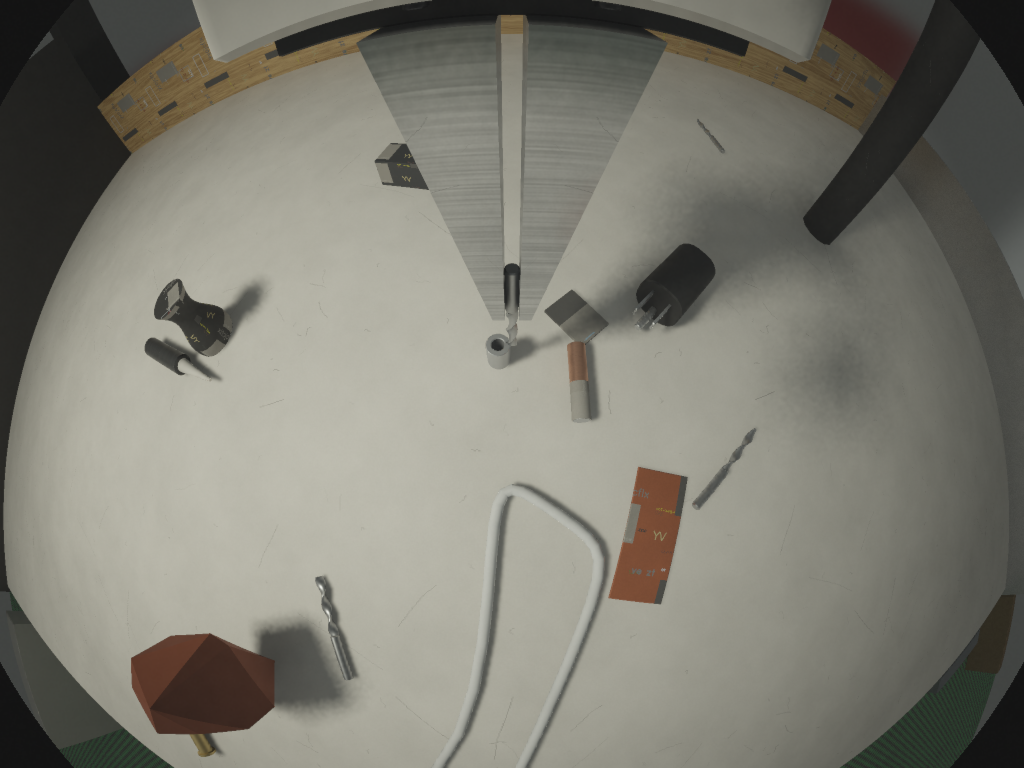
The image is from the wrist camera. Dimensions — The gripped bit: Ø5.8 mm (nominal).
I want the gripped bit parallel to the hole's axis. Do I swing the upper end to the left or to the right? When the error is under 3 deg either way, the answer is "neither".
neither
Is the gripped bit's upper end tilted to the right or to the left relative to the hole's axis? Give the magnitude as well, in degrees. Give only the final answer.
0 deg
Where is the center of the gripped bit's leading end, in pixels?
(511, 343)
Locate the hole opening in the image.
(497, 344)
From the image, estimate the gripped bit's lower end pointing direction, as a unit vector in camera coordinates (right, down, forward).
[0.00, 0.32, 0.95]
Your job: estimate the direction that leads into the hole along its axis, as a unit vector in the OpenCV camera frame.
[0.00, 0.32, 0.95]
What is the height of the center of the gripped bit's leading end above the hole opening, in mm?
1.3
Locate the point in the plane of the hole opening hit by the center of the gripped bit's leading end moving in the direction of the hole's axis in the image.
(511, 344)
